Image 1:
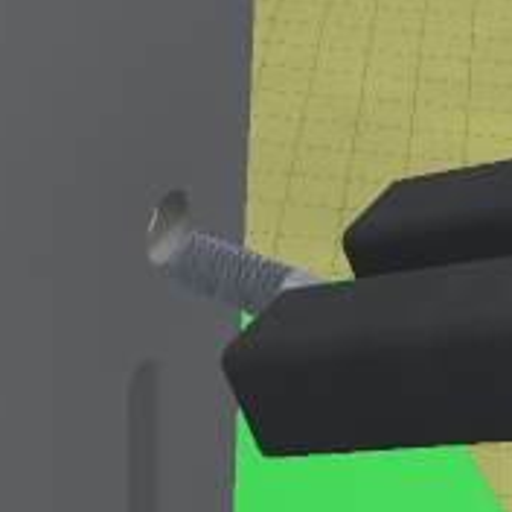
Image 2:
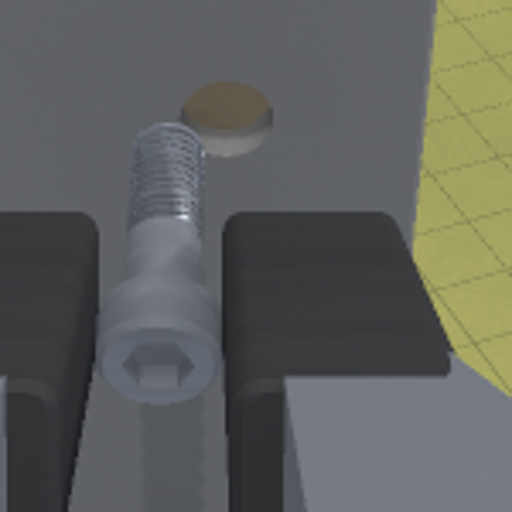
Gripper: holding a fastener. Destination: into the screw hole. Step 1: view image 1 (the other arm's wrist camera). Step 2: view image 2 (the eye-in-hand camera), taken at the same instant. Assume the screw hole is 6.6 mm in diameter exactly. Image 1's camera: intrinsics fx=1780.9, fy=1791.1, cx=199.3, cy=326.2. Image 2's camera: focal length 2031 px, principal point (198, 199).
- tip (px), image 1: (186, 256)
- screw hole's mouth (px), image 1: (167, 227)
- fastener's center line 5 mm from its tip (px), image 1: (239, 277)
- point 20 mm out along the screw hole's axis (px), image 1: (380, 301)
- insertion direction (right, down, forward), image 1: [-0.85, -0.32, 0.41]
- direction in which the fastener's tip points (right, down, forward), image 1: [-0.84, -0.35, 0.40]
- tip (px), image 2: (168, 148)
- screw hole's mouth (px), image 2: (226, 119)
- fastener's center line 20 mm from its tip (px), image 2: (158, 361)
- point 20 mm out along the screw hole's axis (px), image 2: (229, 314)
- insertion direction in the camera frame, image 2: [0.00, -0.64, 0.77]
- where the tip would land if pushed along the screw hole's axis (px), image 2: (169, 109)
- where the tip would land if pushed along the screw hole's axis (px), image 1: (142, 240)

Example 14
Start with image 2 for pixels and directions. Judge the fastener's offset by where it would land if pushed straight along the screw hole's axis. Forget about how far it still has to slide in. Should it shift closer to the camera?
No

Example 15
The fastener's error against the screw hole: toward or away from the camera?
Toward

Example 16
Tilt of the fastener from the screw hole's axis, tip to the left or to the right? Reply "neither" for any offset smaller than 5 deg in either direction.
neither
